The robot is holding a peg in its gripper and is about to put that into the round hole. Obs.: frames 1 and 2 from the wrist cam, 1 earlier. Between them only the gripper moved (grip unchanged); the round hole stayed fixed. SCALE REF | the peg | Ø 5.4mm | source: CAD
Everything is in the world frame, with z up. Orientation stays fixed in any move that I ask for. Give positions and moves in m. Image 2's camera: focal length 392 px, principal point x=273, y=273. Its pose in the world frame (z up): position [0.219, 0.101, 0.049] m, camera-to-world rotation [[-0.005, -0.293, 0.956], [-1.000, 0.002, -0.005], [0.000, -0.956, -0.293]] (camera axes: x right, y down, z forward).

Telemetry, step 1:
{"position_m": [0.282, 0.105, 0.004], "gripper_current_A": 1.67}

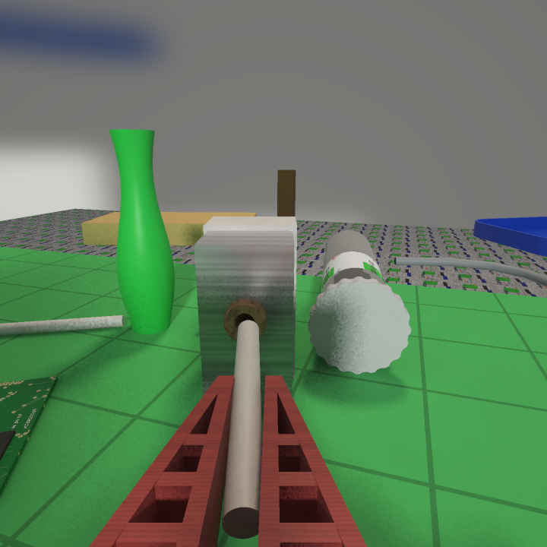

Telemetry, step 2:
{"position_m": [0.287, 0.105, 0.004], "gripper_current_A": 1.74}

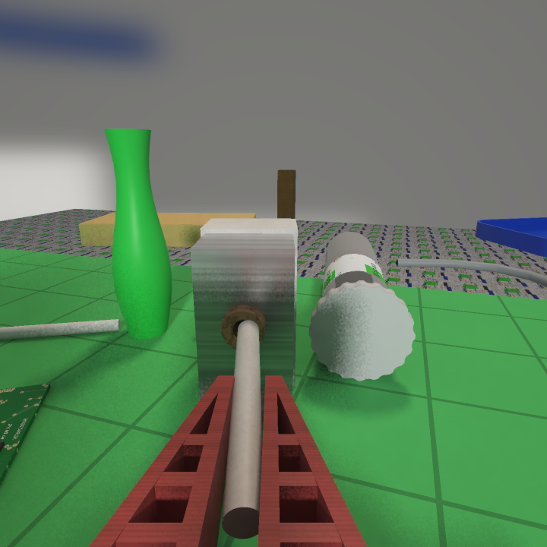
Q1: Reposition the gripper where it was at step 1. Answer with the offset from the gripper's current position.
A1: [-0.005, 0.000, 0.000]
